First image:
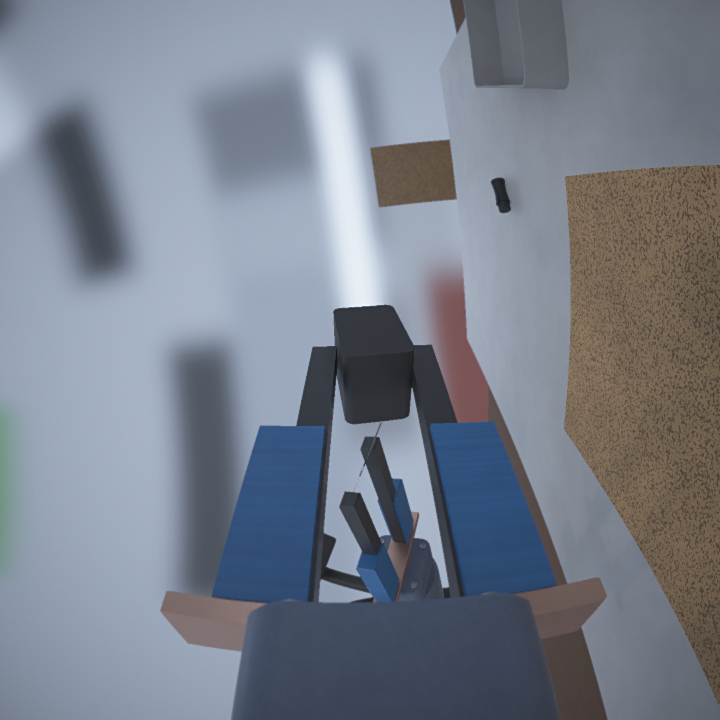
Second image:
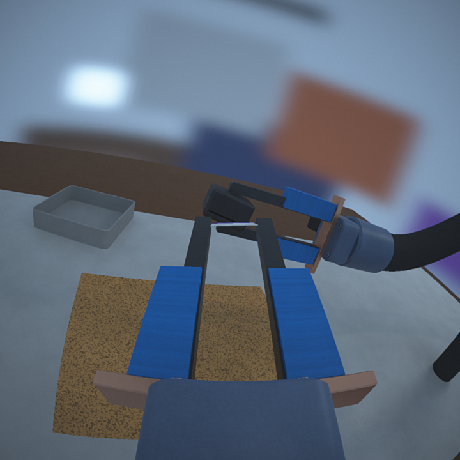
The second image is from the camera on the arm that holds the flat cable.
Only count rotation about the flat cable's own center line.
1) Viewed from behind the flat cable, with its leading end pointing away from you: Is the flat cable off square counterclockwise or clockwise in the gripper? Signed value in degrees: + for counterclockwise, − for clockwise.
2
